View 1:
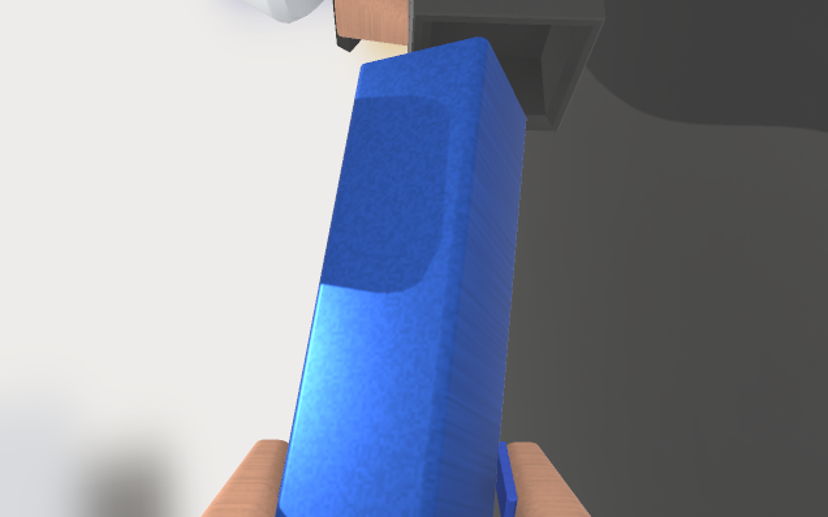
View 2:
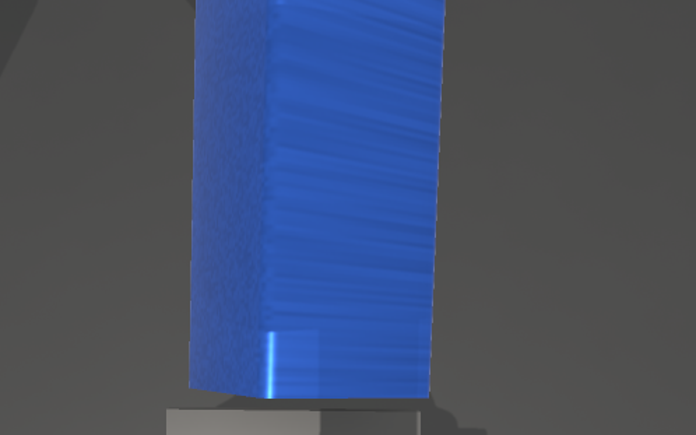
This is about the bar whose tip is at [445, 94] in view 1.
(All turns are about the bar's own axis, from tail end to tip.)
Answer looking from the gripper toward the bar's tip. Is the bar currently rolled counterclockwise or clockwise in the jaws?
Counterclockwise

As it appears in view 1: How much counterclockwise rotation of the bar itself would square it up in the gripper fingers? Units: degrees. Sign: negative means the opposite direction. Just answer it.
-28

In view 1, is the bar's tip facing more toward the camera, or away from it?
Away

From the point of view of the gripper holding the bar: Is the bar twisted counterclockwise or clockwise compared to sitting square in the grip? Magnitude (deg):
28° counterclockwise

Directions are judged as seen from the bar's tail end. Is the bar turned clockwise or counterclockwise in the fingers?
Counterclockwise
